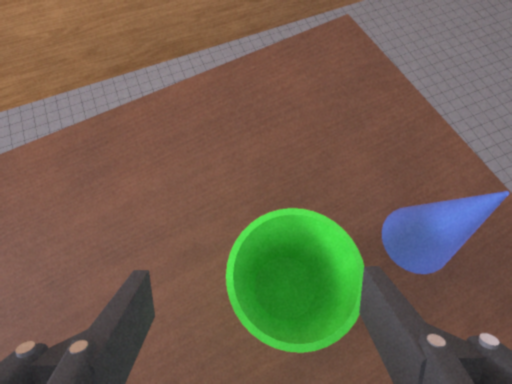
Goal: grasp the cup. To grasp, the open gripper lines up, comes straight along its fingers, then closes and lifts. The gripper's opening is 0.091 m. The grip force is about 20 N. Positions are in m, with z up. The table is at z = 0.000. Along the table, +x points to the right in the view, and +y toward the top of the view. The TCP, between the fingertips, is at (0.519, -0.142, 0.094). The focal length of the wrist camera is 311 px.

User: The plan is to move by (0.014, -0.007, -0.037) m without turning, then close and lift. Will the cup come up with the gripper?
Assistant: Yes.

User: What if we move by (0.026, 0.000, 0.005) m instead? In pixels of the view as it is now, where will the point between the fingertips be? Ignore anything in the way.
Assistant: (318, 291)

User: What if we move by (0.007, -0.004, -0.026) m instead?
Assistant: (271, 304)
